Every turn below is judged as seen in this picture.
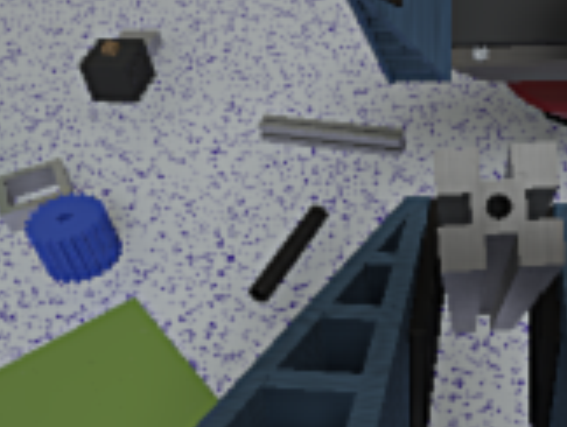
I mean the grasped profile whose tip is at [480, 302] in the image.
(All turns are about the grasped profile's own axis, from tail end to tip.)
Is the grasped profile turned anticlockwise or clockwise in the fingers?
Anticlockwise
